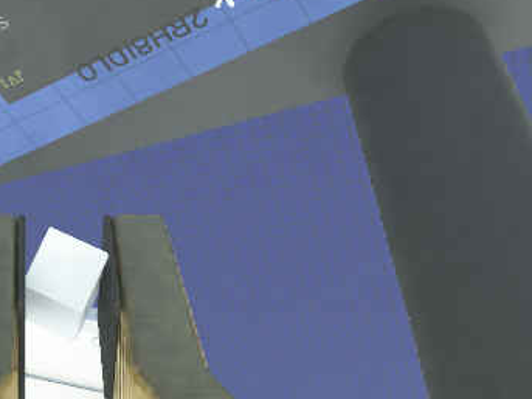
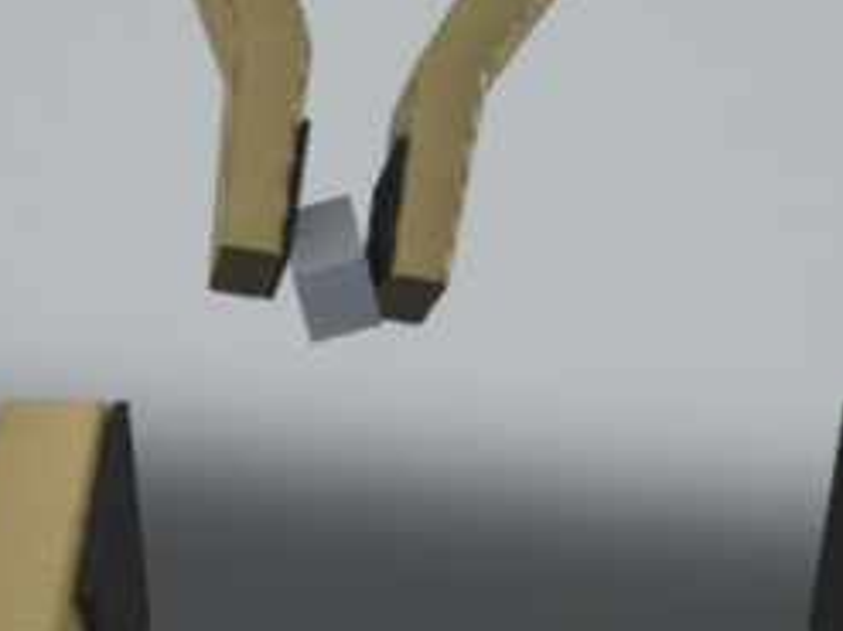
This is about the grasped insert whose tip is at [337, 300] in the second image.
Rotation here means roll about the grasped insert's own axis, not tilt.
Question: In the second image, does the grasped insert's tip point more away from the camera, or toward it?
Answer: toward

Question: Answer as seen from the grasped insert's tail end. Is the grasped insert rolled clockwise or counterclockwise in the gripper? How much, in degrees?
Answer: clockwise, 25 deg
